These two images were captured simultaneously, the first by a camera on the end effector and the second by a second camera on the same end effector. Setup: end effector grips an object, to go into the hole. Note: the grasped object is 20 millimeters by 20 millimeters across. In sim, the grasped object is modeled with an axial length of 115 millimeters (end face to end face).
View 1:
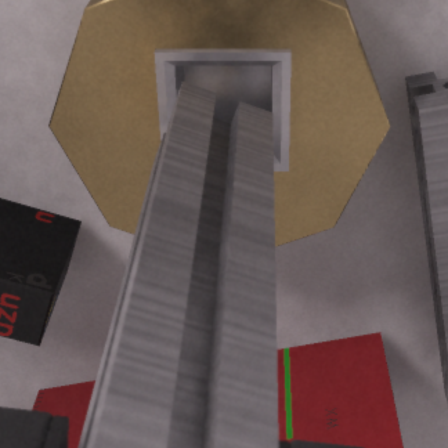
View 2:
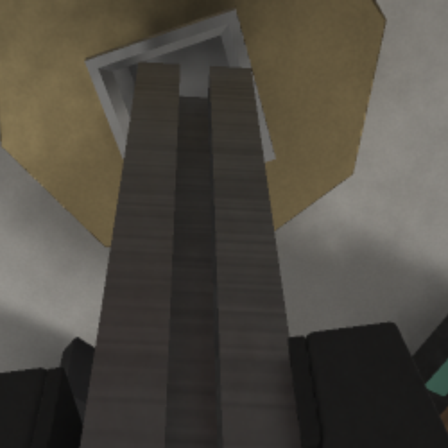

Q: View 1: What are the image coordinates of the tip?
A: [212, 137]

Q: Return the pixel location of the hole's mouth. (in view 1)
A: [224, 114]

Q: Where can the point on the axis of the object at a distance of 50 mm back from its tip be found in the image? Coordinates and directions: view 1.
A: [192, 282]

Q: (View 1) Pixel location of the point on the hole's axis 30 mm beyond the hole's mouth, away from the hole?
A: [216, 182]

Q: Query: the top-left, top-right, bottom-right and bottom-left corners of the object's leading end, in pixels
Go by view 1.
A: [182, 81], [272, 112], [240, 188], [154, 160]

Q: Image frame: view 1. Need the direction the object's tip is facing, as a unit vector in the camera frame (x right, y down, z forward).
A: [0.01, -0.49, 0.87]

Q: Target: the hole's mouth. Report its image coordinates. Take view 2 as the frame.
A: [183, 111]

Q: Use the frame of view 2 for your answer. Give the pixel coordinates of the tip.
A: [192, 120]

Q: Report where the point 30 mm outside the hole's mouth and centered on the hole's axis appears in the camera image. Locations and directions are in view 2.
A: [181, 180]

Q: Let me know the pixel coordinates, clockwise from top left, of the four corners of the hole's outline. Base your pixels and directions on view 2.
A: [111, 75], [220, 38], [251, 146], [150, 177]

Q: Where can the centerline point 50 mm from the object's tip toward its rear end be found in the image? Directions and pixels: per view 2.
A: [190, 258]

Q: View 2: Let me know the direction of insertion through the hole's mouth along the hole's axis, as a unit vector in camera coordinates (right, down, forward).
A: [0.00, -0.66, 0.75]

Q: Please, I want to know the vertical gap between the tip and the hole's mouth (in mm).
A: 8.9 mm

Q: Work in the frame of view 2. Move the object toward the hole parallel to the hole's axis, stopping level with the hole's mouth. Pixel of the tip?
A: [192, 102]

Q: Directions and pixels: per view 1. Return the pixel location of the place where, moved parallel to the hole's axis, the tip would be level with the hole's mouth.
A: [214, 118]

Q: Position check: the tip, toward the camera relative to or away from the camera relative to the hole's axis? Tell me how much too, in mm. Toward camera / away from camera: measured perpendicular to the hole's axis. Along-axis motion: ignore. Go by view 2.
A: toward, 1.8 mm

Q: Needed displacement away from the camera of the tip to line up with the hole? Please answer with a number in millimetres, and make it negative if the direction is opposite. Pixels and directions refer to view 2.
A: 1.8

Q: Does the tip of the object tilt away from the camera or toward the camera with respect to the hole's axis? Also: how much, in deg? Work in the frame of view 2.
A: 0.0 deg

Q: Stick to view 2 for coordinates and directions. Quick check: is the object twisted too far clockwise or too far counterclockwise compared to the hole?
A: clockwise

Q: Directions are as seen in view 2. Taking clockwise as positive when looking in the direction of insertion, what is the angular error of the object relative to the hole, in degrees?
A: 20.9°

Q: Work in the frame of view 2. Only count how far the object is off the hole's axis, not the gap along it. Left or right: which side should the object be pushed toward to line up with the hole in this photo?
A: left

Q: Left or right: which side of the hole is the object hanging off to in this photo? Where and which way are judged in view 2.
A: right

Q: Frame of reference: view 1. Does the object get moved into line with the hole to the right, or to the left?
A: right

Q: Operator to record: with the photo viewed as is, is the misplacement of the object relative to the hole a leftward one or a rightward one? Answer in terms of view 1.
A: Leftward
